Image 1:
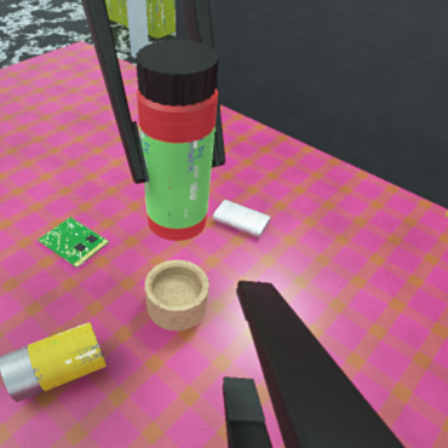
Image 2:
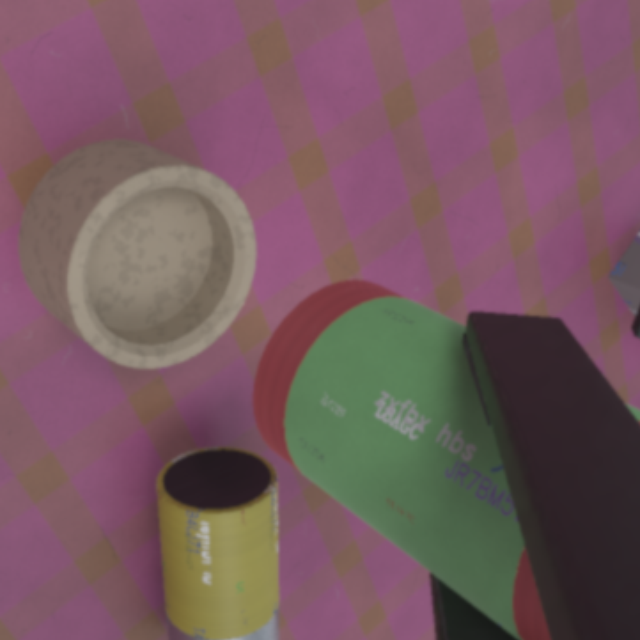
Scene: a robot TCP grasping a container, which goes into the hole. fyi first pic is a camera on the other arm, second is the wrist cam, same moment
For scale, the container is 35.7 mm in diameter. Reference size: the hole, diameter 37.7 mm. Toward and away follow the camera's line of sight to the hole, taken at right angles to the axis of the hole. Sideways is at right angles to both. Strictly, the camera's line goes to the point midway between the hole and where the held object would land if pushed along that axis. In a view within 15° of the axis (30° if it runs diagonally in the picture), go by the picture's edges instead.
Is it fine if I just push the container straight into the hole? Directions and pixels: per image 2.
Yes. It's lined up and straight, so slide it straight in.
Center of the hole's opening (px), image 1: (176, 283)
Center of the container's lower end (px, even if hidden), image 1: (177, 222)
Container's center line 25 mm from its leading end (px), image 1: (177, 188)
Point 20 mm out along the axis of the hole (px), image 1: (176, 266)
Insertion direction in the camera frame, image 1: [-0.01, 0.58, 0.81]
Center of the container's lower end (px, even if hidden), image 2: (328, 369)
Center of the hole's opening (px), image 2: (168, 270)
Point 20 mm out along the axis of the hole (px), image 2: (214, 299)
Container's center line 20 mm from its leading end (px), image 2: (400, 414)
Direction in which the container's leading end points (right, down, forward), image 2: [-0.59, -0.35, 0.73]
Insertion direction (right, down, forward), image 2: [-0.59, -0.35, 0.73]
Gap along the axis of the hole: 60.8 mm
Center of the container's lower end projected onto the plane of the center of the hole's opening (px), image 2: (167, 269)
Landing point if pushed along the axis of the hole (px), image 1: (177, 283)
